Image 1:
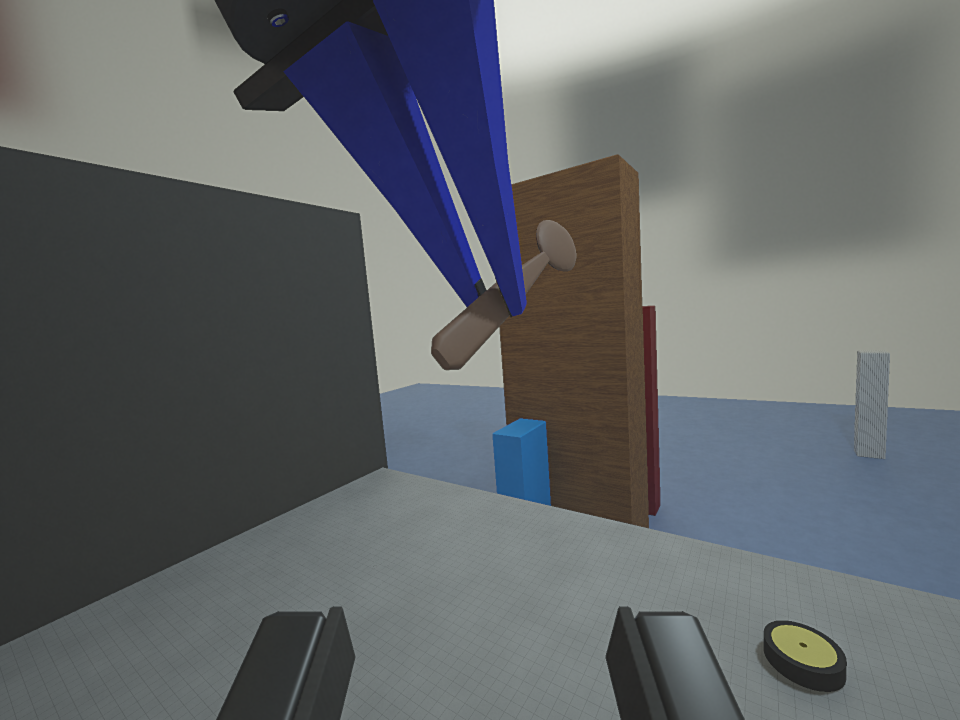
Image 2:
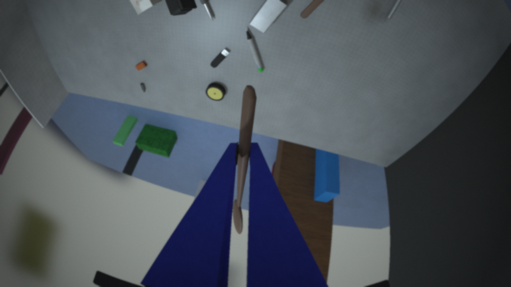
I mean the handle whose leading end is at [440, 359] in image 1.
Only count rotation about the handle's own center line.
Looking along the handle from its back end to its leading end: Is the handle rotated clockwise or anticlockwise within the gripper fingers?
clockwise
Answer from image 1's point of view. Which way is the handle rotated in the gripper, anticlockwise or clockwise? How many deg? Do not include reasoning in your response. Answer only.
17° anticlockwise
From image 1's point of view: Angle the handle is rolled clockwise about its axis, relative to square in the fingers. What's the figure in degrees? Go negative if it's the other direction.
-17
